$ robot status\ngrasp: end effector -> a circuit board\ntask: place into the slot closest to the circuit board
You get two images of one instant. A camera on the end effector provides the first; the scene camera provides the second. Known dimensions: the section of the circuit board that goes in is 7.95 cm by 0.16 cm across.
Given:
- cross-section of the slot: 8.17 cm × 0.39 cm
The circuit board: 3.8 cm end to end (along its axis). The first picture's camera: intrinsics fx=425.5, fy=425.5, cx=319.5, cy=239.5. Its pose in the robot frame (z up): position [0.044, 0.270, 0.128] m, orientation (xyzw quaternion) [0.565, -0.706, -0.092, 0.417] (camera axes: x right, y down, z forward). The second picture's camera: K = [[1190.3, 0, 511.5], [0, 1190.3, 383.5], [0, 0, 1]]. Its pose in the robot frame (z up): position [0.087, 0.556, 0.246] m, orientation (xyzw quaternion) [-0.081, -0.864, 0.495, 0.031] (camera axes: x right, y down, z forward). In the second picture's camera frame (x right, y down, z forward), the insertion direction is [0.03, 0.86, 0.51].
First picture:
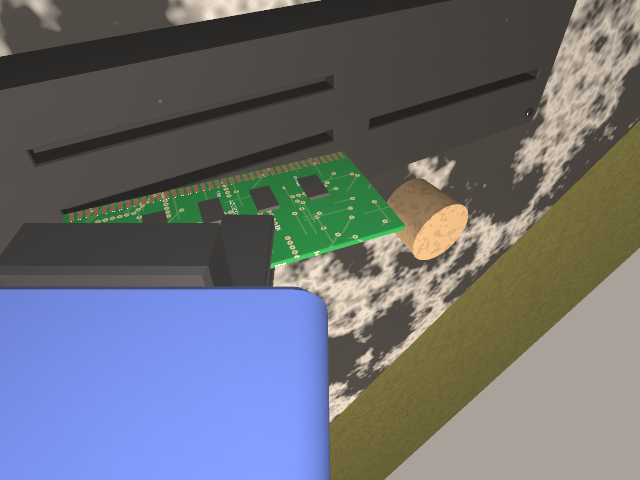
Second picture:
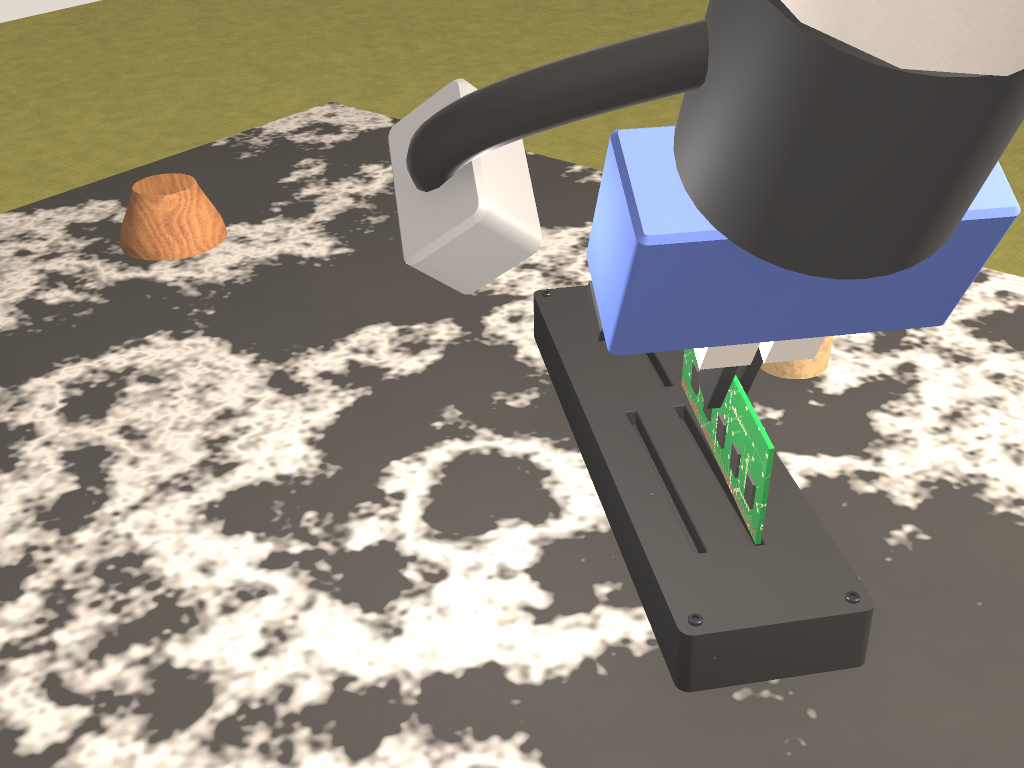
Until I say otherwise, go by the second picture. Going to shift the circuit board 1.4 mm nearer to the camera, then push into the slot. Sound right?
No. That move goes the wrong way. Tilt the circuit board's back end 7° further from the camera, pivoting on its leading end. Shift the circuit board 1.4 mm further from the camera. Then push it straight in.
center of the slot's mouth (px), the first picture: x=214, y=171
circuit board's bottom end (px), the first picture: x=215, y=182
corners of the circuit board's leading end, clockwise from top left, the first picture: x=70, y=212, x=337, y=152, x=337, y=156, x=73, y=217
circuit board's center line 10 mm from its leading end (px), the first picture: x=223, y=201
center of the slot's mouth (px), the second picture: x=714, y=468
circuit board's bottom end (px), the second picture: x=717, y=458
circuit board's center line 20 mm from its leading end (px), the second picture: x=722, y=410
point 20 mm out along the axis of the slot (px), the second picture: x=718, y=417
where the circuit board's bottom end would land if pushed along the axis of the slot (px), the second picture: x=716, y=471
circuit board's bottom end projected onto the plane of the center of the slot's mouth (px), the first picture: x=209, y=173
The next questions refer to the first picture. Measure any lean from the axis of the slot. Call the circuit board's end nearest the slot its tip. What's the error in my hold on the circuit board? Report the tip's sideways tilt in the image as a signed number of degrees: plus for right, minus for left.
7°
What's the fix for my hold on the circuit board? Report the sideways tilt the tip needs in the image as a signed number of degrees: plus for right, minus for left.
-7°
